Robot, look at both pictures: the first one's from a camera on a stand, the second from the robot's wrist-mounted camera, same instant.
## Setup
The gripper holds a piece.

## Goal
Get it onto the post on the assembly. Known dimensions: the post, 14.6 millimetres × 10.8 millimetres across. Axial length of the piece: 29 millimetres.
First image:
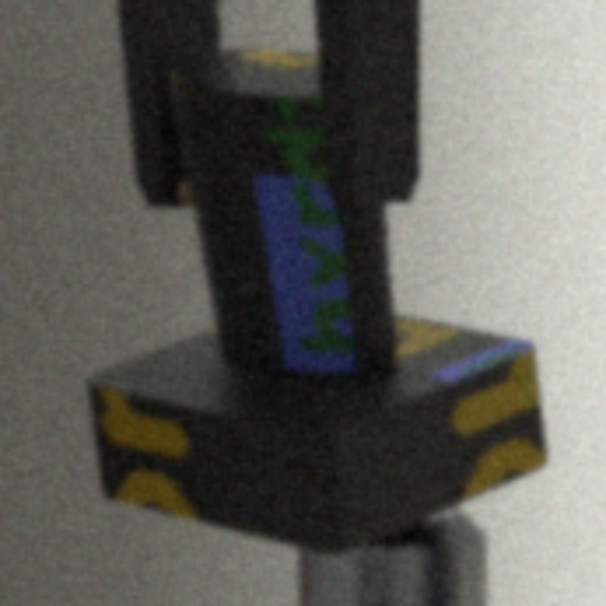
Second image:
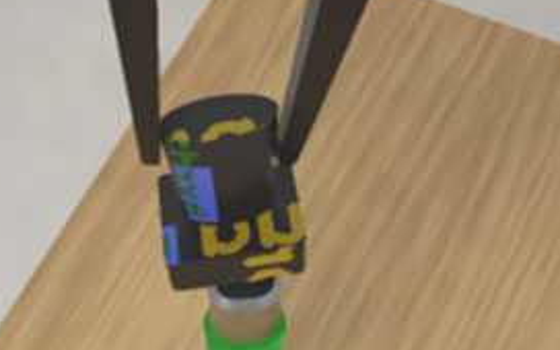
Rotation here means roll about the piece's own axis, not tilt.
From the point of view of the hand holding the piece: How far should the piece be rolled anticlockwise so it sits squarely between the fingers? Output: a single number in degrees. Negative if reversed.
-4
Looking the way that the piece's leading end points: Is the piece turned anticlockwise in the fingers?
Yes
